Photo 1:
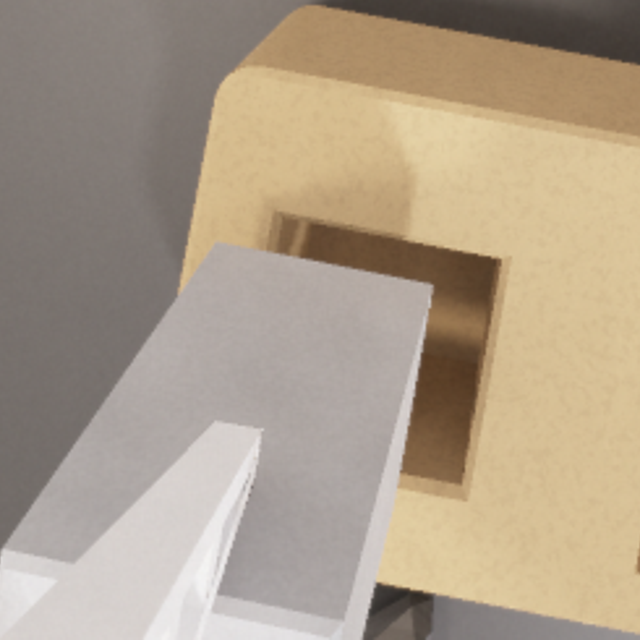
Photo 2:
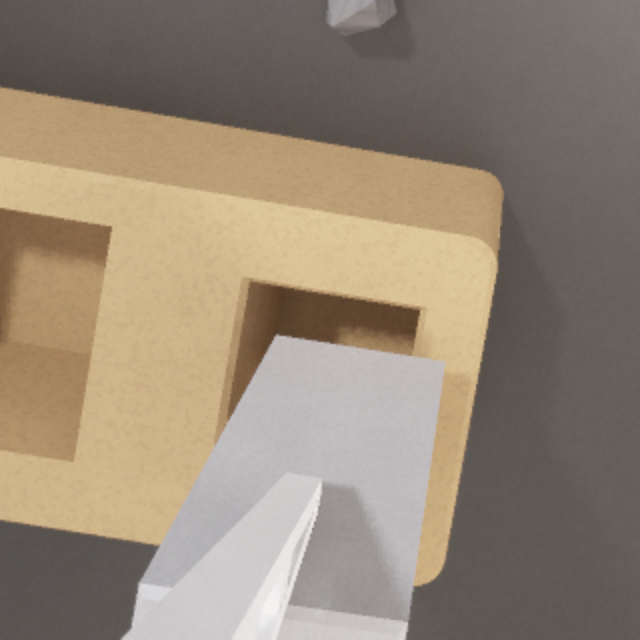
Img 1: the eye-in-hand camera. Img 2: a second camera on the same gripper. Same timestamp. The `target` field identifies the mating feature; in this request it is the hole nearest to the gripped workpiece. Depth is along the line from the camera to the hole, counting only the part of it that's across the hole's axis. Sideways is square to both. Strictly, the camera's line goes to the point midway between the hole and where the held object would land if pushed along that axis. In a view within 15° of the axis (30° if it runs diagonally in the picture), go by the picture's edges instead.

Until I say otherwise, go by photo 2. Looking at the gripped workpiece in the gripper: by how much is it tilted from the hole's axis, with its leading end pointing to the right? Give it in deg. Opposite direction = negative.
-1
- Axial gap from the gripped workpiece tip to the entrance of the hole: 9 mm
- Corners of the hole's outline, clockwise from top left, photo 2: (247, 284), (419, 313), (390, 479), (219, 451)

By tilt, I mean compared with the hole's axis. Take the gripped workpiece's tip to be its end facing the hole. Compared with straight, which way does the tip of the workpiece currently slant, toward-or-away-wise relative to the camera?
Away from the camera
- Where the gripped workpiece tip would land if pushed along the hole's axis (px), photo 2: (357, 398)
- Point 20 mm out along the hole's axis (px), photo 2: (289, 452)
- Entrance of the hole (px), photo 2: (319, 382)
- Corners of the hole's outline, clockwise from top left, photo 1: (280, 220), (501, 262), (461, 491), (238, 448)
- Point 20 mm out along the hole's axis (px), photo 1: (343, 442)
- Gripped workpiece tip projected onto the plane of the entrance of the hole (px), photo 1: (320, 333)
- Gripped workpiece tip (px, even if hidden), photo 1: (306, 368)

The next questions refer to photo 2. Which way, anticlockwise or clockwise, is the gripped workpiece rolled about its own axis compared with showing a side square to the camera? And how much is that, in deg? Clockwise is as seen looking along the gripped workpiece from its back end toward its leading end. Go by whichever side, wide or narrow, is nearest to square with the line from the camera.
Anticlockwise, 7°

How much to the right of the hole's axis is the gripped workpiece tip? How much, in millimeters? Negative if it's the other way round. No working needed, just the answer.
+8

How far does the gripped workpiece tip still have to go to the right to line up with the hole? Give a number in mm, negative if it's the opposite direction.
-8
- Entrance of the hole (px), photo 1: (370, 355)
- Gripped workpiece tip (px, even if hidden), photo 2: (347, 429)

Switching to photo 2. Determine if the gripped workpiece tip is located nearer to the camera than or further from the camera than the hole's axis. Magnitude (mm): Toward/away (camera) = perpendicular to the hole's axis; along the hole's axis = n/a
0 mm
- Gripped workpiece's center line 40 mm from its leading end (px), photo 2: (289, 613)
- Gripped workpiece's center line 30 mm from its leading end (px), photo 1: (237, 530)
